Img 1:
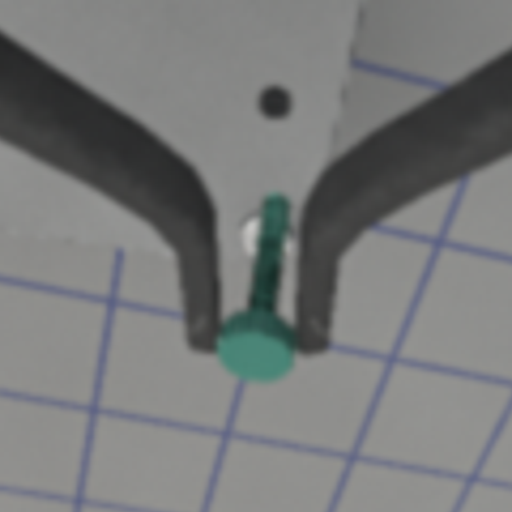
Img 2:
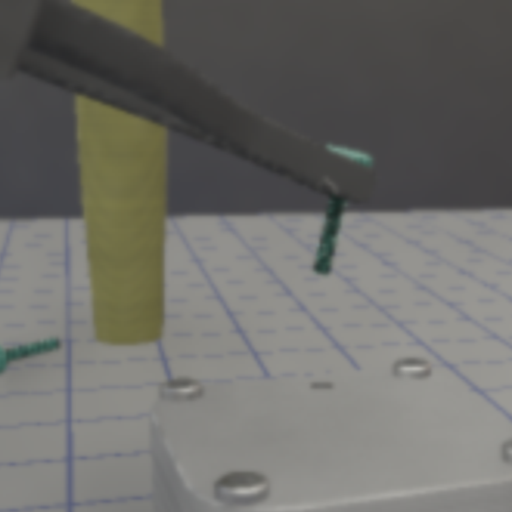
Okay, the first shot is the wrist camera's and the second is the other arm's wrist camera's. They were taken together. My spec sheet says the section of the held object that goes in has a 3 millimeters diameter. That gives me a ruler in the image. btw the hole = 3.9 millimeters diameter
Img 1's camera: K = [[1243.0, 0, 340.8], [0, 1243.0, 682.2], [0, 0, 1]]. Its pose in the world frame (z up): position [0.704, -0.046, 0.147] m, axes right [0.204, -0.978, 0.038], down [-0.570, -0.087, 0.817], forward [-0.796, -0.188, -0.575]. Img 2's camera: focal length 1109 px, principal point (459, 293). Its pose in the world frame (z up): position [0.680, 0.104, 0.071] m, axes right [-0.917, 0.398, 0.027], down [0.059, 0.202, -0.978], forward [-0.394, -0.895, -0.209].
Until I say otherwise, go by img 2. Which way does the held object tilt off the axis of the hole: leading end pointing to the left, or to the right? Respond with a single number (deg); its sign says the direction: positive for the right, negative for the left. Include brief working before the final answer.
Leading end at (321, 273)
10 mm back along its center line: (335, 210)
If it were straight, that would be at (321, 209)
The difference has a component of 14.3 px to the right
At about 6.59 px/mm, that's 14.3 / 6.59 = 2.2 mm
Its back end leans asin(2.2 / 10) = 13° that way, so its leading end points to the left
Answer: -13
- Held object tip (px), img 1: (276, 203)
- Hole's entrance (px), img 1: (275, 103)
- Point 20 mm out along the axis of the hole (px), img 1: (276, 215)
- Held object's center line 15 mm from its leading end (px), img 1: (260, 323)
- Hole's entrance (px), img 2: (322, 385)
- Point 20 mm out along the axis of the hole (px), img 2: (322, 262)
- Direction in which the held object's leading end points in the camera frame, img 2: [-0.24, 0.95, 0.19]
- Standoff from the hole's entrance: 18.3 mm
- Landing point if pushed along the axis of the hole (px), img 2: (320, 385)
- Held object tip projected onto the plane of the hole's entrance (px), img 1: (275, 101)
